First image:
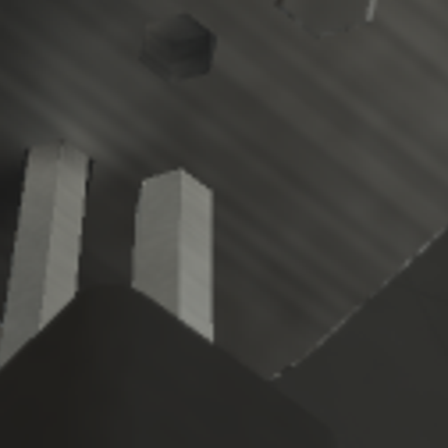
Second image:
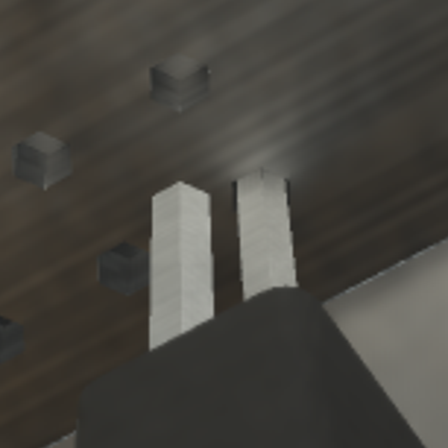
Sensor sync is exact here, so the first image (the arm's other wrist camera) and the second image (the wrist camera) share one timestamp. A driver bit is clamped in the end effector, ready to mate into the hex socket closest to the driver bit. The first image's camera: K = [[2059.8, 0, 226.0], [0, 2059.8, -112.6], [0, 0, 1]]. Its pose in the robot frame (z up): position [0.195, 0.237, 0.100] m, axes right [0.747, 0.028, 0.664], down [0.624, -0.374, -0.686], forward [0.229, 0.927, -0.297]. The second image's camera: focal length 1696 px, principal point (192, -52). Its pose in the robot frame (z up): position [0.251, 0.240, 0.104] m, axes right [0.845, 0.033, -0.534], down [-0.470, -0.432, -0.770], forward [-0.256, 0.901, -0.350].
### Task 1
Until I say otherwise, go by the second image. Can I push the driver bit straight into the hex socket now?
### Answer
Yes. It's lined up and straight, so guide it straight in.
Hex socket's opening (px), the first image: (178, 48)
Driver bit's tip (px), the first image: (173, 199)
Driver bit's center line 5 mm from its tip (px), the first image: (172, 267)
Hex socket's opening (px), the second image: (179, 82)
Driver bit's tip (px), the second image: (181, 207)
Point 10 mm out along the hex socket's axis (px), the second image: (180, 173)
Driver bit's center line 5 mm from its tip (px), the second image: (182, 263)
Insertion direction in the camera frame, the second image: [-0.01, -0.41, 0.91]
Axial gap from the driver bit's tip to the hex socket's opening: 13.2 mm
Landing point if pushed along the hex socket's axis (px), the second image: (180, 83)
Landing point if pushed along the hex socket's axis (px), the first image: (177, 49)
